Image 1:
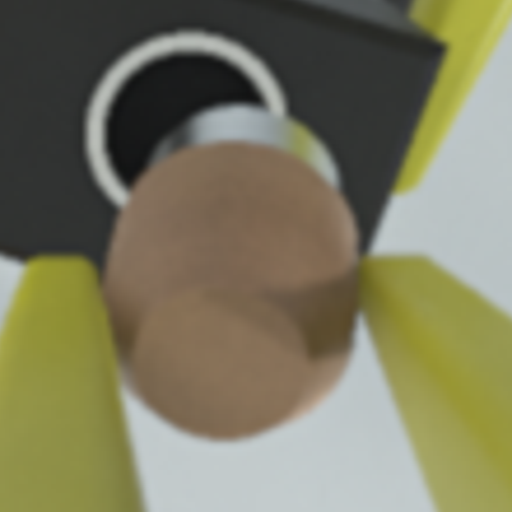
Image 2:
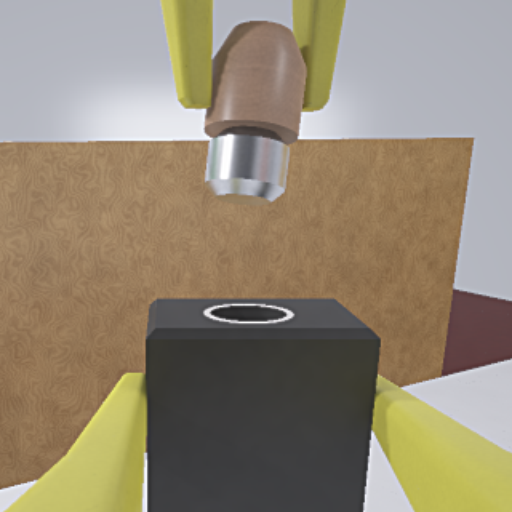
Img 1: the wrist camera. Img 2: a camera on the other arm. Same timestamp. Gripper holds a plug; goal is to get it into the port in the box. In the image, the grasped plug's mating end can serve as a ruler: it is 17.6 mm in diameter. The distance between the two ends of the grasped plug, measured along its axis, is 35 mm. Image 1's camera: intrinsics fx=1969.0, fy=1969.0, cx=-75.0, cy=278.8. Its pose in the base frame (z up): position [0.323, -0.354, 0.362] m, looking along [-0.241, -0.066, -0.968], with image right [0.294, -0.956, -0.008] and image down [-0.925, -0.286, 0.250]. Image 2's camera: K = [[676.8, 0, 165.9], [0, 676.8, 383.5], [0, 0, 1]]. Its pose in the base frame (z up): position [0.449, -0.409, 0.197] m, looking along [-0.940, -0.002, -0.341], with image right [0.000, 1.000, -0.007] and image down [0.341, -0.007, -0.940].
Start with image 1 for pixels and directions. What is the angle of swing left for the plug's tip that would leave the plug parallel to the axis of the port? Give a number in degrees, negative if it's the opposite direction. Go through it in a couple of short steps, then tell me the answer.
Tip at (242, 186)
30 mm back along its center line: (223, 337)
If it were straight, that would be at (293, 274)
The difference has a component of 64.9 px left
At about 12.81 px/mm, that's 64.9 / 12.81 = 5.1 mm
Its rear end leans asin(5.1 / 30) = 10° that way, so its tip points right
=> +10
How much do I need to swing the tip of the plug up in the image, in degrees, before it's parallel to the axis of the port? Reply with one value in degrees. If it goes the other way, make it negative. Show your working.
Tip at (242, 186)
30 mm back along its center line: (223, 337)
If it were straight, that would be at (293, 274)
The difference has a component of 66.8 px down in the image
At about 12.25 px/mm, that's 66.8 / 12.25 = 5.5 mm
Its rear end leans asin(5.5 / 30) = 11° that way, so its tip points up in the image
=> -11
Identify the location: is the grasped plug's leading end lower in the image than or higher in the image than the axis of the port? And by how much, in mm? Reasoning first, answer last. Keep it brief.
Tip at (242, 186), port at (186, 133)
Gap along the axis ≈ 25.6 mm
Pushed straight in, it lands at (210, 130)
Its miss has a component of 2.5 px up in the image
Scale that way ≈ 9.37 px/mm
Offset = 2.5 / 9.37 = 0.3 mm
=> higher, 0.3 mm
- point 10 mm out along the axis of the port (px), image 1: (197, 153)
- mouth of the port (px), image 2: (248, 313)
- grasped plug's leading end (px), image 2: (243, 199)
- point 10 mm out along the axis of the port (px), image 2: (250, 270)
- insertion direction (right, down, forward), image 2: [0.00, 0.95, 0.32]
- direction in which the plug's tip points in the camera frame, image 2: [-0.11, 0.99, 0.09]
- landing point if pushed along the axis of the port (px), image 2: (239, 314)
